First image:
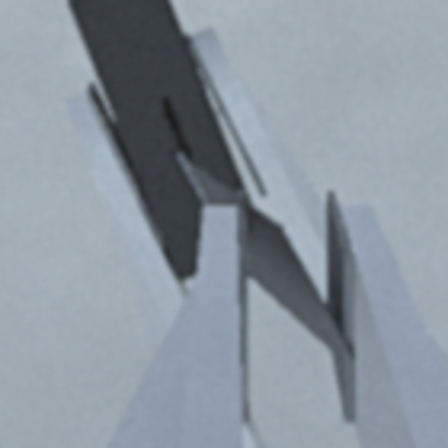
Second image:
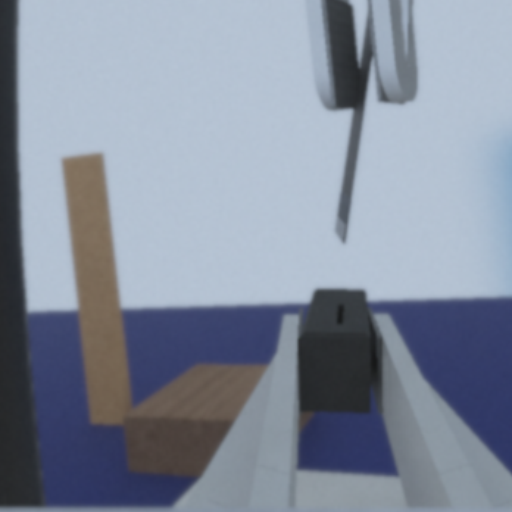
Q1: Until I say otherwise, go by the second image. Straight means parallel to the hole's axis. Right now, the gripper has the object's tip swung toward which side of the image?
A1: Left
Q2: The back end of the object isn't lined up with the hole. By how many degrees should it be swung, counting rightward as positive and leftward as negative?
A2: -9.0°
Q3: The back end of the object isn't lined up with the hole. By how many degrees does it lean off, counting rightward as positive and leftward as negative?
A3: +9.0°
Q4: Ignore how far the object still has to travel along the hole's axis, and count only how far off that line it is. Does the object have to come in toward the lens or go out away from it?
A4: out
